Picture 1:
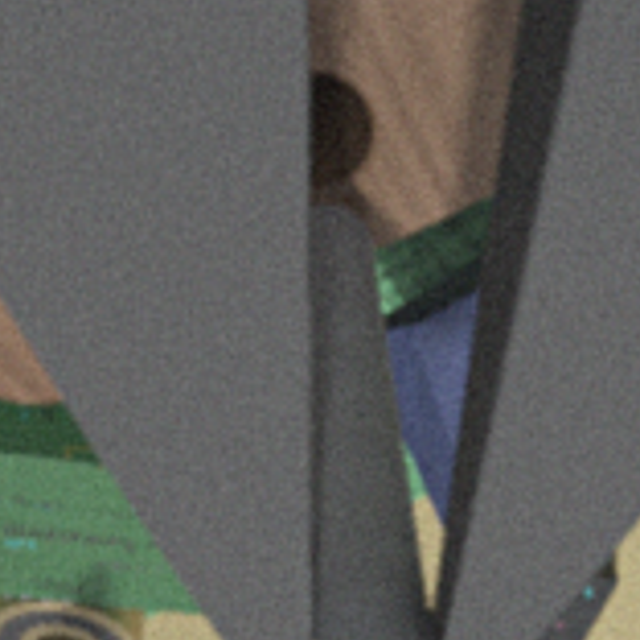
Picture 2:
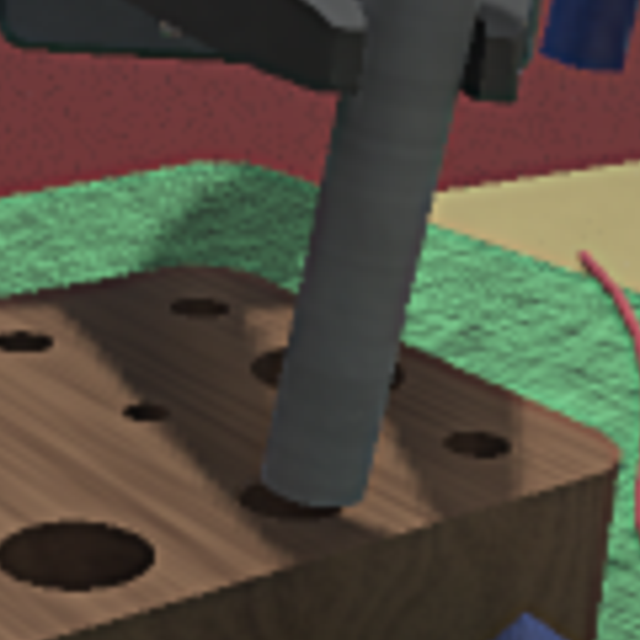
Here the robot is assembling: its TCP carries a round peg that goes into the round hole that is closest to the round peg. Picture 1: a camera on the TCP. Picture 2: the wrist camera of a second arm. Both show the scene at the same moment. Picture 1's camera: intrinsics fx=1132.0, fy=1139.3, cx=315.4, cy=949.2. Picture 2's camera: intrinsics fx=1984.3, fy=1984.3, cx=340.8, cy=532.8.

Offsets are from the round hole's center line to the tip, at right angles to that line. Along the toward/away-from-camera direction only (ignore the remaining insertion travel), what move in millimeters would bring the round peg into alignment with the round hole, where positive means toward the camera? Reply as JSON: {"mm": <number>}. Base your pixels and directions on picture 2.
{"mm": -10.3}
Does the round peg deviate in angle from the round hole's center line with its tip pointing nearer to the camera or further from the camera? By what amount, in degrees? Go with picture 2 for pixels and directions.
0°
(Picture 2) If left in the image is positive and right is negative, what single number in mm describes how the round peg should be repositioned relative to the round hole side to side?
+2.7 mm
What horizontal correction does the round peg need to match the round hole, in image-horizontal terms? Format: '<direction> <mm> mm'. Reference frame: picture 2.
left 2.7 mm
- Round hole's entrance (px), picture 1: (315, 137)
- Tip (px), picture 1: (319, 254)
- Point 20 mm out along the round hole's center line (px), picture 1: (309, 259)
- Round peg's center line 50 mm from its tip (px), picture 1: (365, 582)
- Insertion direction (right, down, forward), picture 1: [0.03, -0.94, 0.33]
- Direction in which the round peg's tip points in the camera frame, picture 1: [-0.11, -0.95, 0.30]
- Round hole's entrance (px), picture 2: (291, 495)
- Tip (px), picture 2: (313, 483)
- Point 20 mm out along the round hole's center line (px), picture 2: (300, 357)
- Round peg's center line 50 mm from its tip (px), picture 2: (395, 109)
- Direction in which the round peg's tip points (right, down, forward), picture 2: [-0.20, 0.89, 0.42]
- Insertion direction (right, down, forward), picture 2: [-0.06, 0.90, 0.43]
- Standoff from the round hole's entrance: 6.5 mm
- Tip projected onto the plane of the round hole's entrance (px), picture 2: (310, 528)
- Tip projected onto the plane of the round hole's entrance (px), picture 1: (321, 218)
